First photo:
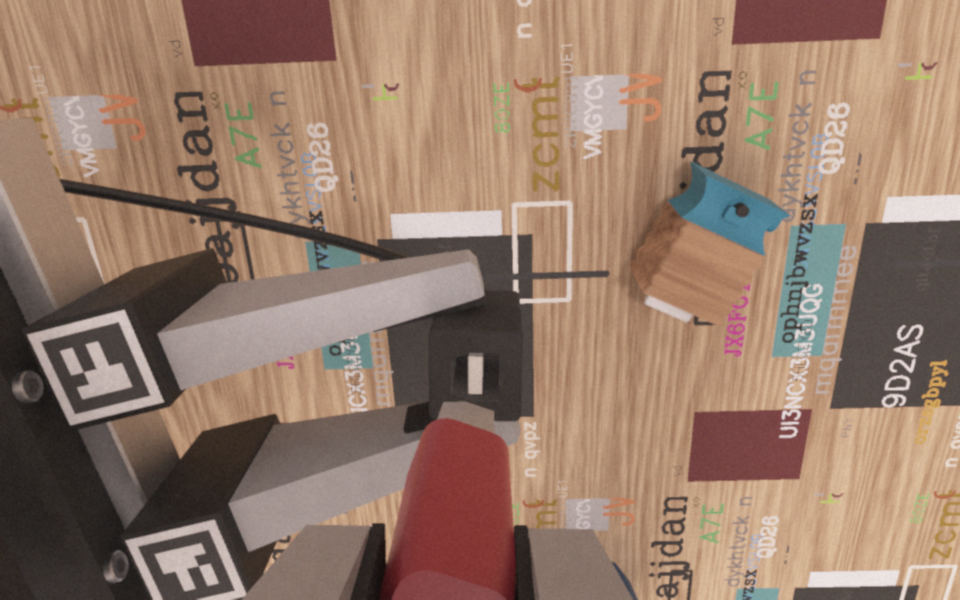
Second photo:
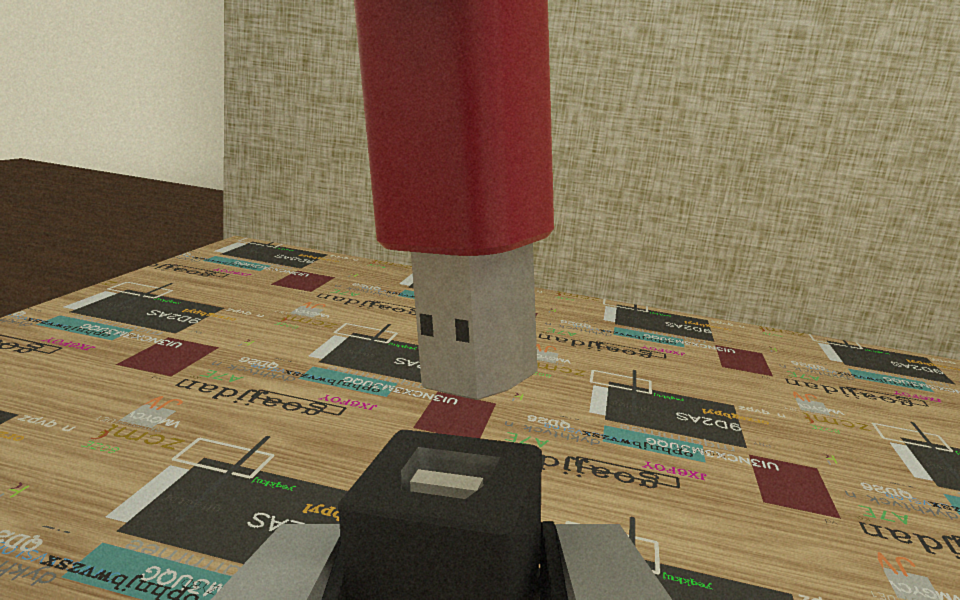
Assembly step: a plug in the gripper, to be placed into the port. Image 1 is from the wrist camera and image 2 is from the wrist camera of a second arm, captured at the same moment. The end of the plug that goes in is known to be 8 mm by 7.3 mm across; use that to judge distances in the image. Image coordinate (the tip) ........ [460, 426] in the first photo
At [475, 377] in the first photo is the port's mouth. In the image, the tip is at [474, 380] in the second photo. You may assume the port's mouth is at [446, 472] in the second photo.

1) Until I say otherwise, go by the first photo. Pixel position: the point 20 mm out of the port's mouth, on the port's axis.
[469, 438]
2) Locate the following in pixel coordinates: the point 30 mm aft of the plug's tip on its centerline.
[450, 548]
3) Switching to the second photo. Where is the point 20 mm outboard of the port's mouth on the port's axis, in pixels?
[440, 261]
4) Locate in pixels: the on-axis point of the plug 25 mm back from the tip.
[456, 70]
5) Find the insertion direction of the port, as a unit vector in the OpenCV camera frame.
[0.01, 0.96, 0.29]
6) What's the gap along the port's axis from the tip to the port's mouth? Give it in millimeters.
10 mm
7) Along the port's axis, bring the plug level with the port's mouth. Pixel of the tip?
[476, 486]
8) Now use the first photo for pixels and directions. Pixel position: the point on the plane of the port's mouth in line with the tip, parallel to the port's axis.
[464, 396]
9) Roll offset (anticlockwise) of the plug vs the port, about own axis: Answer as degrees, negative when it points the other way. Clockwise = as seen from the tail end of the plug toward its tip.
-19
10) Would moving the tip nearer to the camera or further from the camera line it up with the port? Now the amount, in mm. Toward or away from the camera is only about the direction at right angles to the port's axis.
nearer, 3 mm
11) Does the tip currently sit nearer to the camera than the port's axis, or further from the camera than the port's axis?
further
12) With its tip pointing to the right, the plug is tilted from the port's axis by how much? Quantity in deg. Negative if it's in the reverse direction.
-1
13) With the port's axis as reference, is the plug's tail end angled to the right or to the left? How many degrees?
right, 1°
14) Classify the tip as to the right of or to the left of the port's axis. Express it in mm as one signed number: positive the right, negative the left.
-1
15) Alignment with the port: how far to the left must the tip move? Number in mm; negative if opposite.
-1
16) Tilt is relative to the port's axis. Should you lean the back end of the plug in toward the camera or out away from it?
away
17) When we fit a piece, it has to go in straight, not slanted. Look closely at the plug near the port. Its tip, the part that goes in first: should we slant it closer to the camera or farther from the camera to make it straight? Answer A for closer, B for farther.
A
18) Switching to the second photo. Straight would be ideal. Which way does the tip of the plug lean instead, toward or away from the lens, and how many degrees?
Toward the lens, 2°
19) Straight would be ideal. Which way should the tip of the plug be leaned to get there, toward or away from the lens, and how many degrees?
Away from the lens, 2°
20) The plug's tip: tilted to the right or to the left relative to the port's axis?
right
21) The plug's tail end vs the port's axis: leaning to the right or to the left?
left
